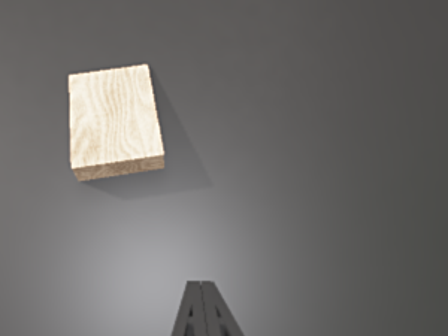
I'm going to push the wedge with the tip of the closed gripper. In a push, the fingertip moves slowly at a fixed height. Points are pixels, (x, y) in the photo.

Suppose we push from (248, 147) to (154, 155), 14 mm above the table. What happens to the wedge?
It slides, and turns clockwise by about 10° (seen from above).
